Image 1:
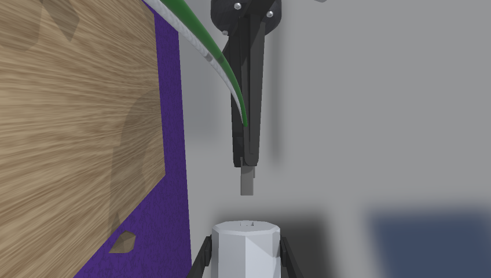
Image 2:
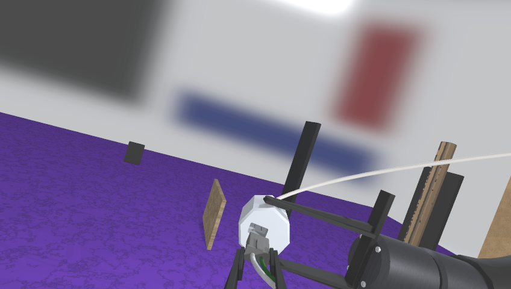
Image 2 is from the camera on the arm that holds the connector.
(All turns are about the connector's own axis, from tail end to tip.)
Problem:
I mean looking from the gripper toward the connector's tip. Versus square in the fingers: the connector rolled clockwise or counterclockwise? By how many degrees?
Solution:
clockwise, 20°
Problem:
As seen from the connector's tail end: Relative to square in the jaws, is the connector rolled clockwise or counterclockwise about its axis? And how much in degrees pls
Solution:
clockwise, 20°
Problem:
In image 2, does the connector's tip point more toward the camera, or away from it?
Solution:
away
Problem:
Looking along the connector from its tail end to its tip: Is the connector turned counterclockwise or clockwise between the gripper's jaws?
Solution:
clockwise
